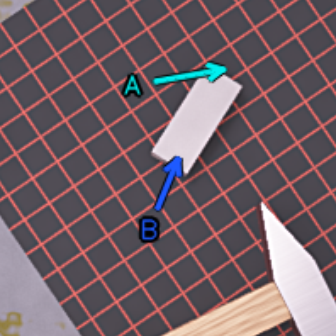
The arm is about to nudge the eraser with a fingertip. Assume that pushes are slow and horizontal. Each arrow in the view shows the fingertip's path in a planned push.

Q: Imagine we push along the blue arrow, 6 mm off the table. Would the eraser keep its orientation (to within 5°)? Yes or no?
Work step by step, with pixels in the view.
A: The push goes from (157, 208) to (177, 159).
In the view, it goes mostly up.
The center of mass is at (196, 120).
The push's line passes through the center of mass.
Pushing up, through the center of mass, slides it with almost no turn.
Answer: Yes
